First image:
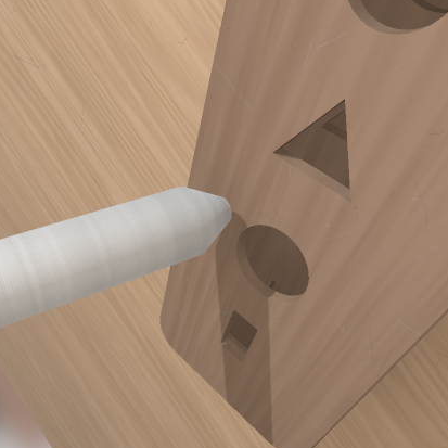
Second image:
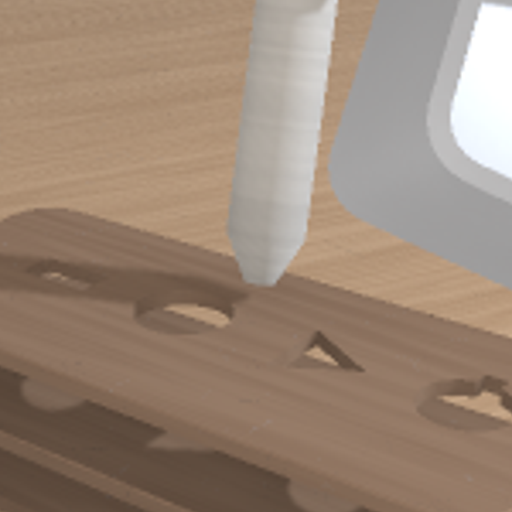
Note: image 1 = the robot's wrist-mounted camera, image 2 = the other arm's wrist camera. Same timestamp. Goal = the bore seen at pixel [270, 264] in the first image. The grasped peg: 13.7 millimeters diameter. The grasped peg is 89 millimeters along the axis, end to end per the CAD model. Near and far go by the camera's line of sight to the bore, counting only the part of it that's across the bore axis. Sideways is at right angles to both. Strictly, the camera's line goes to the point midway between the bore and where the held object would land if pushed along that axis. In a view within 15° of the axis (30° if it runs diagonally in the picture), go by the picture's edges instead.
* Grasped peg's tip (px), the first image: (223, 210)
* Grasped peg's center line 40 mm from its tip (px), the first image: (26, 274)
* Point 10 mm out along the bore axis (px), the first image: (238, 287)
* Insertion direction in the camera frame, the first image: [0.73, -0.46, 0.50]
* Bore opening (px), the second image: (182, 311)
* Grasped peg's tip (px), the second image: (259, 281)
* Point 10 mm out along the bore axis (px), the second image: (182, 257)
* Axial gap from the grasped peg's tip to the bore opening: 3 mm
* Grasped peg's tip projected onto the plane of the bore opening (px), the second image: (259, 298)
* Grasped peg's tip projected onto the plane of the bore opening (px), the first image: (233, 203)
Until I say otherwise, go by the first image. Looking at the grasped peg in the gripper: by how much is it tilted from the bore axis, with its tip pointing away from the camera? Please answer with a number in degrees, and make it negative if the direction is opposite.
-8
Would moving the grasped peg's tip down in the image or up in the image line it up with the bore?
Down
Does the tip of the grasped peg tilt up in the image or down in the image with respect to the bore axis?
Down
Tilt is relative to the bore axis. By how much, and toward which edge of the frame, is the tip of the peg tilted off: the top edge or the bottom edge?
12° toward the bottom edge
